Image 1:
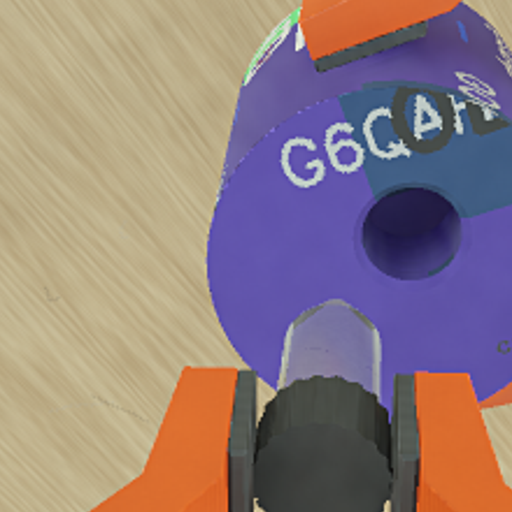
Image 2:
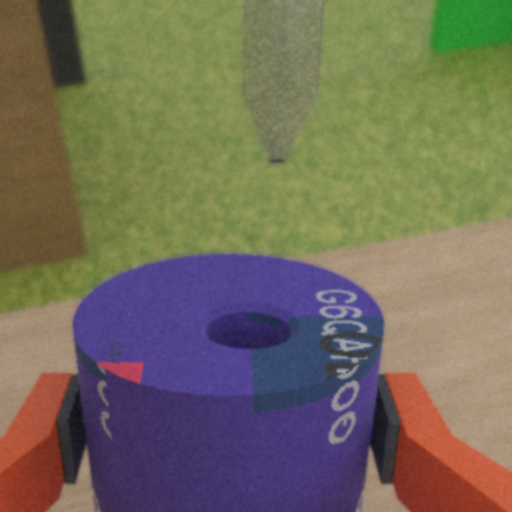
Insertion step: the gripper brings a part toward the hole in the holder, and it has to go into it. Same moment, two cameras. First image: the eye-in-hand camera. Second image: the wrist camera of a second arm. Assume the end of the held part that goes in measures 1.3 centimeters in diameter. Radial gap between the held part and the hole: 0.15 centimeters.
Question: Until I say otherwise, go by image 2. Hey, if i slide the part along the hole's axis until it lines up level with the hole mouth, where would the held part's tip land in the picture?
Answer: (272, 299)
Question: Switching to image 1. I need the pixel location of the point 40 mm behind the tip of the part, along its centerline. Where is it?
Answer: (322, 462)
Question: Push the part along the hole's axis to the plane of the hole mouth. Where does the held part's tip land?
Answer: (337, 232)
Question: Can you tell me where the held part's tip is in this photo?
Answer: (336, 308)
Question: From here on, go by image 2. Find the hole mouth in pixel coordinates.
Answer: (248, 324)
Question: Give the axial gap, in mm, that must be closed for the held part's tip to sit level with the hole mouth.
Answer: 27.0 mm
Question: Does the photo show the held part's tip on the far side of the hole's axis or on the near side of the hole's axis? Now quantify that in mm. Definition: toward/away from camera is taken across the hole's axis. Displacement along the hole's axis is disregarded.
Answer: Far side, 11.1 mm
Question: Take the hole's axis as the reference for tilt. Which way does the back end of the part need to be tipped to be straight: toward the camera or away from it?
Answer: The back end needs to be tipped toward the camera.
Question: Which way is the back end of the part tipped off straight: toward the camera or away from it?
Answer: The back end is tipped away from the camera.
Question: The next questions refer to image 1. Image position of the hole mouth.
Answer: (412, 238)
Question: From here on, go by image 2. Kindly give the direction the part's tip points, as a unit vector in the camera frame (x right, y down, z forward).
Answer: [0.00, 0.85, 0.52]
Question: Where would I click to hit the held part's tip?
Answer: (277, 161)
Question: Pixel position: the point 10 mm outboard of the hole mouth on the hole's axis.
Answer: (249, 274)
